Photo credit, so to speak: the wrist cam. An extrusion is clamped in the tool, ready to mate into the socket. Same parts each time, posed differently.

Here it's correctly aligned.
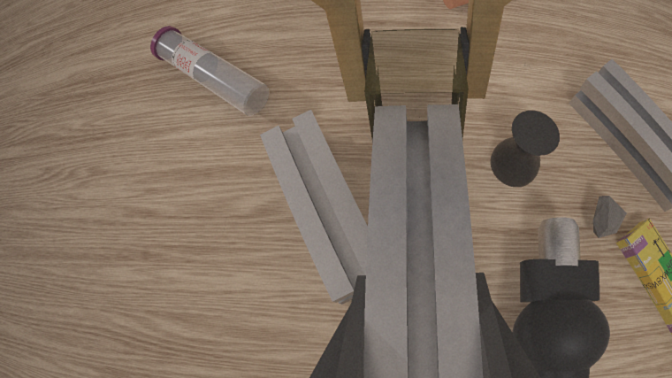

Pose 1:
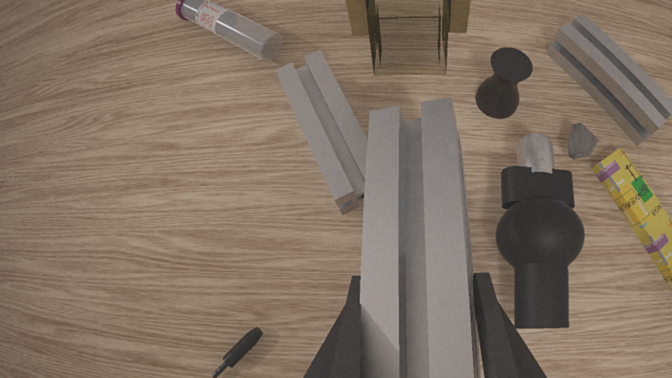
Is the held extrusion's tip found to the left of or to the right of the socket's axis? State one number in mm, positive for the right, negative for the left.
+3.7

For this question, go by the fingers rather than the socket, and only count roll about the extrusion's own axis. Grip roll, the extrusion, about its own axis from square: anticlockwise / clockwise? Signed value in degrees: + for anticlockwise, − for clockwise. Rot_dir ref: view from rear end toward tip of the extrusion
+11

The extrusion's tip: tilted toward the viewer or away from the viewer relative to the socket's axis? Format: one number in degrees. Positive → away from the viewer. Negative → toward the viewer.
-1

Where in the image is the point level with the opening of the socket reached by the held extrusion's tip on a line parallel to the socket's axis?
(416, 43)

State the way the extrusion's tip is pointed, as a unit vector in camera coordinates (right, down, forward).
[-0.03, -0.90, 0.43]

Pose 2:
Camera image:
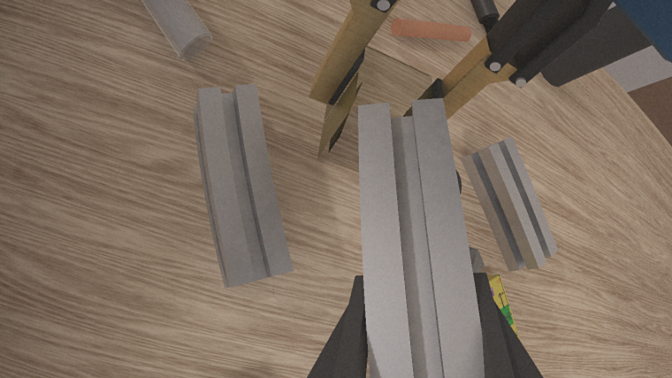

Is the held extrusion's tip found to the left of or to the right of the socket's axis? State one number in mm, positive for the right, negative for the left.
+10.9

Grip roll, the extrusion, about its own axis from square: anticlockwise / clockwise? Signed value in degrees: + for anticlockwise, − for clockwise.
0

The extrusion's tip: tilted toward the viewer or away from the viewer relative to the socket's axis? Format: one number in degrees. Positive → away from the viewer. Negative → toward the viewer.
-3

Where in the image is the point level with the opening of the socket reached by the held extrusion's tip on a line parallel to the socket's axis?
(402, 118)

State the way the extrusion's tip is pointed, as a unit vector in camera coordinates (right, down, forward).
[-0.10, -0.91, 0.40]

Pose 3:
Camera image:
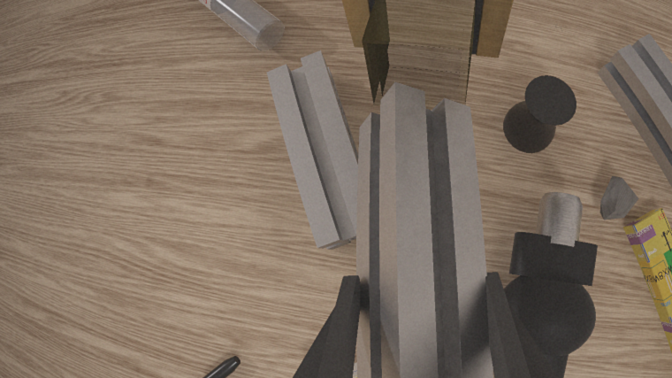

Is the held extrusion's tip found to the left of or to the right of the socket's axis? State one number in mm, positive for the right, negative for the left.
+0.8

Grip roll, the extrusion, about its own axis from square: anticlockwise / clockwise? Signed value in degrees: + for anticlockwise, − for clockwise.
-30

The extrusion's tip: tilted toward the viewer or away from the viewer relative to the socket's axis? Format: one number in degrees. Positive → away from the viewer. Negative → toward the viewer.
0

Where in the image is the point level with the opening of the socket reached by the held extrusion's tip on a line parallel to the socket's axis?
(417, 88)

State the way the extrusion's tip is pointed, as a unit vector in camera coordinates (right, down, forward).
[-0.04, -0.96, 0.29]

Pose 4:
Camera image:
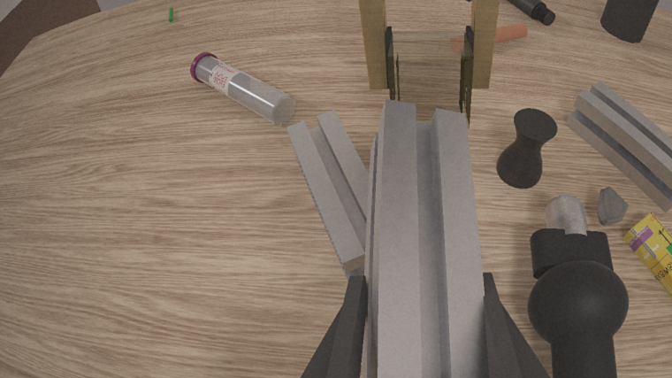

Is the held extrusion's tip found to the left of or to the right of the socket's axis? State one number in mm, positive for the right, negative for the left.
-6.8

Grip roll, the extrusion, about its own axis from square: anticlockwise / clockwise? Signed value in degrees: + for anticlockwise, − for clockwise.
-16

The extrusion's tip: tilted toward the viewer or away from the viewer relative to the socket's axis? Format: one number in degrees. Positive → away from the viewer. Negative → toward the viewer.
-17

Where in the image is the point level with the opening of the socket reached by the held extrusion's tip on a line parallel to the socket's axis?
(415, 95)

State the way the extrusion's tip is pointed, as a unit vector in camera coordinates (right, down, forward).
[-0.03, -0.89, 0.45]

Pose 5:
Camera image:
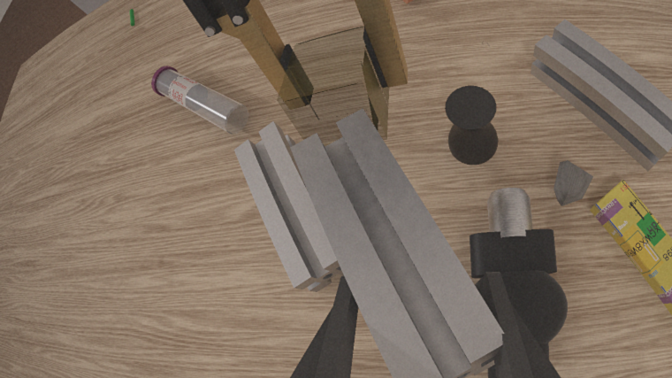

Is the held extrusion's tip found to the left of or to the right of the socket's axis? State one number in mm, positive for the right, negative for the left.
+4.2

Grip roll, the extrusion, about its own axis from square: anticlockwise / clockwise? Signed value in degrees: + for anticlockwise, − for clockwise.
+10

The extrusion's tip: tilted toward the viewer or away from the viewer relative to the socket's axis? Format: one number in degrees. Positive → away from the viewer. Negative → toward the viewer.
+10

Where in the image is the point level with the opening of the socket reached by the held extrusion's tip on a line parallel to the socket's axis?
(344, 111)

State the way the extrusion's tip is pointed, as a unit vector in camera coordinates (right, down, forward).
[-0.46, -0.77, 0.44]
